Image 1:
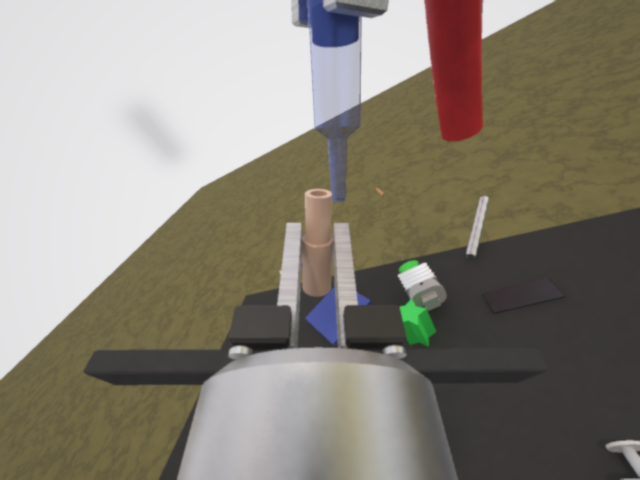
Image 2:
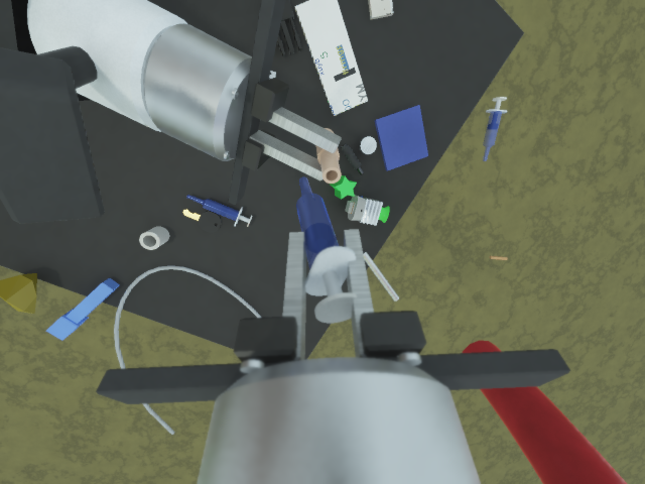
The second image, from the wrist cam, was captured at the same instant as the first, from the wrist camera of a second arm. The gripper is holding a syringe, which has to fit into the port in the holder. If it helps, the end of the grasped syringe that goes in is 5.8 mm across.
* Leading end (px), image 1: (338,200)
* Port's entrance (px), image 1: (318,193)
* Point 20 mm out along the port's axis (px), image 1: (319,137)
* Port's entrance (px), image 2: (331,175)
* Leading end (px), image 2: (303,180)
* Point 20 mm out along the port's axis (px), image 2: (335,197)
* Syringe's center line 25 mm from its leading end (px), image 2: (311,208)
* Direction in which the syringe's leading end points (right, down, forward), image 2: [-0.20, -0.70, 0.68]
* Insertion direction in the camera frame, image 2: [-0.08, -0.73, 0.68]
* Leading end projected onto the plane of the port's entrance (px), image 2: (303,177)
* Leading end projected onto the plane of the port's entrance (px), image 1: (338,208)
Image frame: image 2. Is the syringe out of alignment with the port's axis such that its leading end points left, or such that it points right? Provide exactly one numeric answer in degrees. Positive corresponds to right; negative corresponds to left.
-7
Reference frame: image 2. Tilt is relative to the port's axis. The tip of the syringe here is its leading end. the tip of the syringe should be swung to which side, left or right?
right
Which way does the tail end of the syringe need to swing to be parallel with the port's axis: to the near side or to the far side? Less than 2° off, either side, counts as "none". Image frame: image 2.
none
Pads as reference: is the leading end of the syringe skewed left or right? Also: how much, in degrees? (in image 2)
10° left
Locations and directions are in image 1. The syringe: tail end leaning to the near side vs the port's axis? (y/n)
No
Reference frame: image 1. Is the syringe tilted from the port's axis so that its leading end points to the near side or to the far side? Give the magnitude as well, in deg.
6° to the near side
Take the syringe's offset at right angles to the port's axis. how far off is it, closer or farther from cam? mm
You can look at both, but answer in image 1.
closer, 14 mm
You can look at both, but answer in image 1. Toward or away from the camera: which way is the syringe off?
Toward the camera
